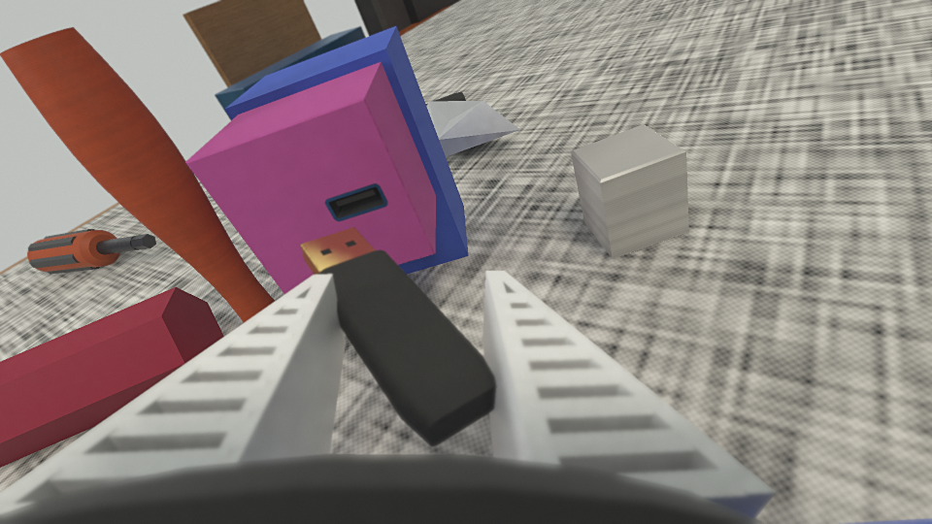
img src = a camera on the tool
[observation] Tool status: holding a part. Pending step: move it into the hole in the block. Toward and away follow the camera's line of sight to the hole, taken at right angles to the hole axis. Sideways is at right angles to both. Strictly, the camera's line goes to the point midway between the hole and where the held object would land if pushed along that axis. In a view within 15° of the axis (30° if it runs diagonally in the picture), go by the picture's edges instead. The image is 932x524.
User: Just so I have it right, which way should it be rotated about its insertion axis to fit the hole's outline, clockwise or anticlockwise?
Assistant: Anticlockwise

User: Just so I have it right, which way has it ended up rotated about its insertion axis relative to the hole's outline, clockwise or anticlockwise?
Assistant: Clockwise

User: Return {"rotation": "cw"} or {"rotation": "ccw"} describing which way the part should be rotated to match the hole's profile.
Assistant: {"rotation": "ccw"}

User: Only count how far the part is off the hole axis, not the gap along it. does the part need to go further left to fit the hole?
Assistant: no

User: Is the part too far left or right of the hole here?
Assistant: left

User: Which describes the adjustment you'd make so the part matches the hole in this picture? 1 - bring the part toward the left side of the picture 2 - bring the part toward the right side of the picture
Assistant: 2

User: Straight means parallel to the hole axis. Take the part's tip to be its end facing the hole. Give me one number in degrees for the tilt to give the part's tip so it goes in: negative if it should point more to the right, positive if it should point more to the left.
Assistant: -30°

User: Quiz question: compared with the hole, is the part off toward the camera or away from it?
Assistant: Away from it
